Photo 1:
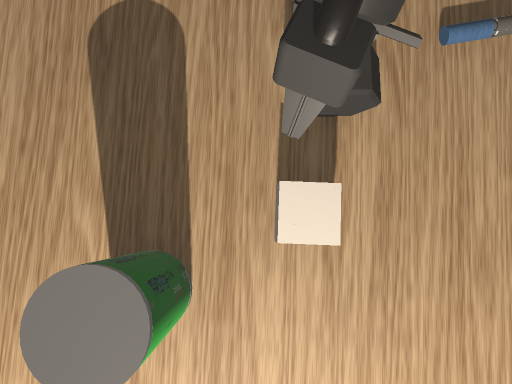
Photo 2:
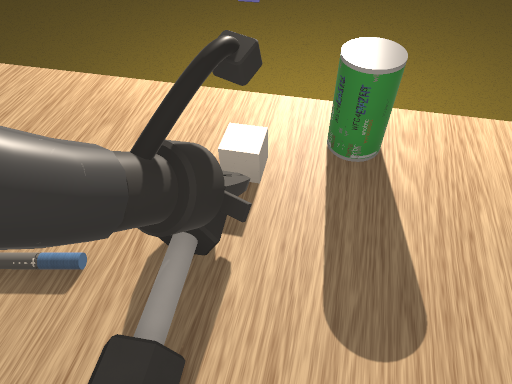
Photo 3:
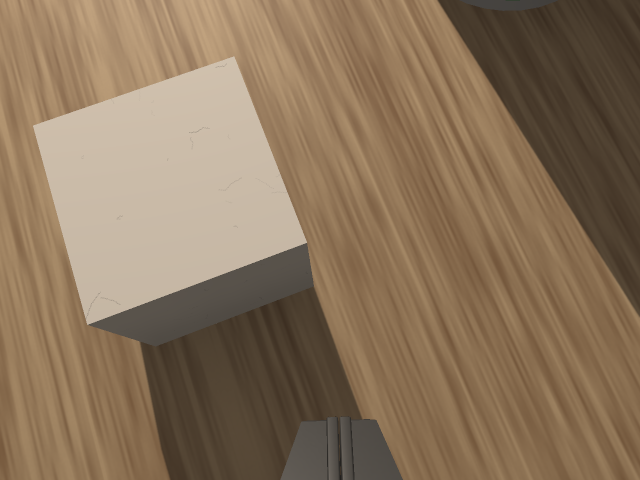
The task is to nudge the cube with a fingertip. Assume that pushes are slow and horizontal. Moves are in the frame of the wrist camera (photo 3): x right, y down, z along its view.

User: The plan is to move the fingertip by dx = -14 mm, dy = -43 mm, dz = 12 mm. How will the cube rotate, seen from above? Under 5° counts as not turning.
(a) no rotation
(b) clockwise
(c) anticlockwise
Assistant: c
